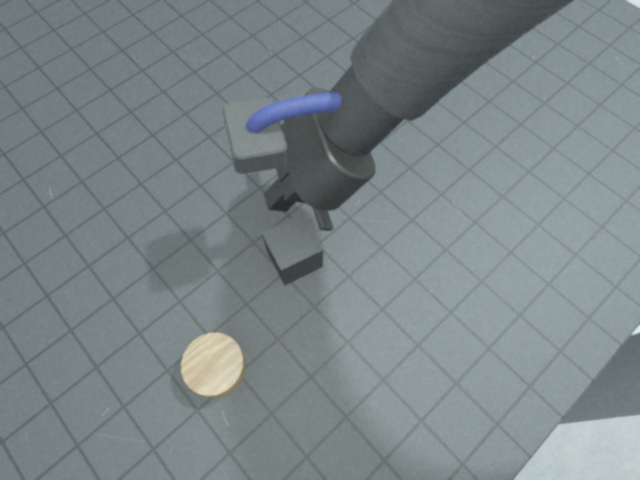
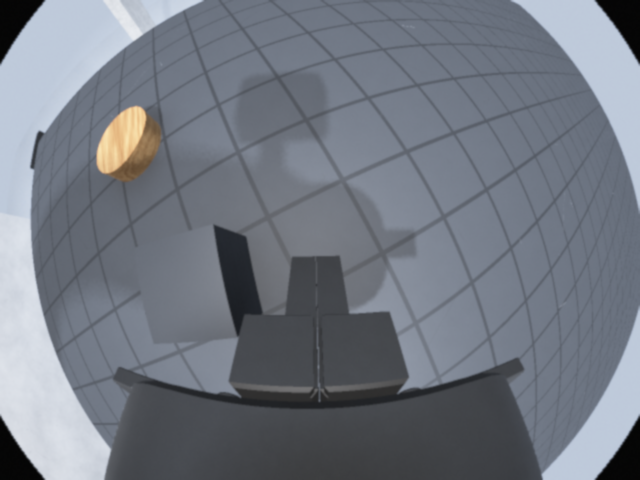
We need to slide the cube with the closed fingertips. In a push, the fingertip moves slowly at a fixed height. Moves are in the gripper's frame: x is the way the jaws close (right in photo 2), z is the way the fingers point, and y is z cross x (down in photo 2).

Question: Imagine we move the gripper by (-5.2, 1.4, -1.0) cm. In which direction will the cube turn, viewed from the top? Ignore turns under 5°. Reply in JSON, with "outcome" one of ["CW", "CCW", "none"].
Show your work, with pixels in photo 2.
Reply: The push goes from (316, 274) to (207, 310).
In photo 2, it goes mostly left.
The center of mass is at (201, 285).
The push's line passes below the center of mass.
Pushing left, below the center of mass, turns it clockwise.
Answer: {"outcome": "CW"}
